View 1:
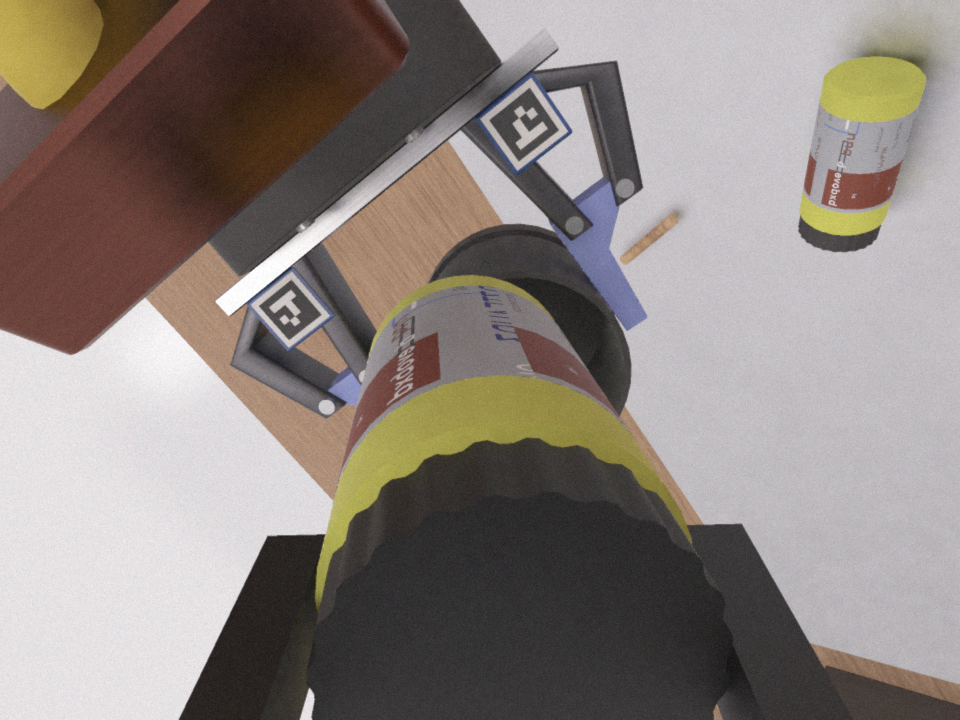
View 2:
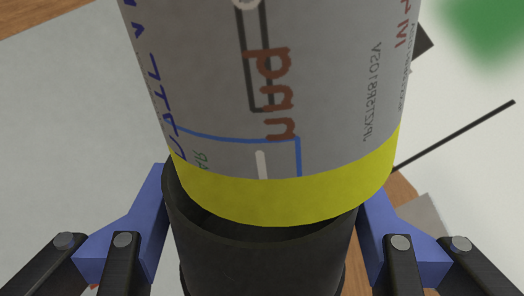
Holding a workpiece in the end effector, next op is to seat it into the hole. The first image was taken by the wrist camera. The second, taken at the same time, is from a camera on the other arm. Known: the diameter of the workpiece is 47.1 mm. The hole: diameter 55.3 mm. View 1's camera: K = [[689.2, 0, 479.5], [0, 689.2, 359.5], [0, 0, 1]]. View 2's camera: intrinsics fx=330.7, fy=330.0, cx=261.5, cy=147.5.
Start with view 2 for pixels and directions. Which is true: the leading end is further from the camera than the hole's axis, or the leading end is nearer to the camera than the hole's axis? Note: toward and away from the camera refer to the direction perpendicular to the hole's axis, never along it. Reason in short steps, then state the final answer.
View 2: leading end at [282, 150], hole at [262, 165]
View 1: leading end at [468, 371], hole at [521, 378]
Let g be the gap along the axis, d the offset away from view 2's camera, and s the offset to the right in view 2
s ≈ 5.2 mm
In view 2 it looks 3.5 mm out along the axis: 0.76 g + 0.64 d - 0.02 s = 3.5
In view 1 it looks -12.3 mm across the axis (right is positive): 0.49 d - 0.87 s = -12.3
Solving: g = 18.1 mm, d = -15.9 mm
Answer: Nearer
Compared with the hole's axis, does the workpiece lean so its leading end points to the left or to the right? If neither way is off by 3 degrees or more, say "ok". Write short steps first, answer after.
Leading end at [282, 150]
20 mm back along its center line: [275, 67]
If it were straight, that would be at [286, 67]
The difference has a component of 11.3 px to the left
At about 5.26 px/mm, that's 11.3 / 5.26 = 2.1 mm
Its tail end leans asin(2.1 / 20) = 6° that way, so its leading end points to the right
Answer: Right
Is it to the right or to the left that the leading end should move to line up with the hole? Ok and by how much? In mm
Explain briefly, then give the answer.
Leading end at [282, 150], hole at [262, 165]
Gap along the axis ≈ 18.0 mm
Pushed straight in, it lands at [280, 205]
Its miss has a component of 18.6 px to the right
Scale that way ≈ 3.59 px/mm
Offset = 18.6 / 3.59 = 5.2 mm
Answer: 5.2 mm left
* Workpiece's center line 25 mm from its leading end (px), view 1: [475, 412]
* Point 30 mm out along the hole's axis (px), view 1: [526, 431]
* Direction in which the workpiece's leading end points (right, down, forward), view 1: [-0.08, -0.32, 0.94]
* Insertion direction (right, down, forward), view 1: [0.01, -0.38, 0.93]
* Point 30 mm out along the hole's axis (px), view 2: [262, 71]
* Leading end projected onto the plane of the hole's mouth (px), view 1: [470, 344]
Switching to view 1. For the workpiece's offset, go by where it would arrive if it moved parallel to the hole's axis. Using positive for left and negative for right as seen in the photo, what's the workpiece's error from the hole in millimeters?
+13.2 mm
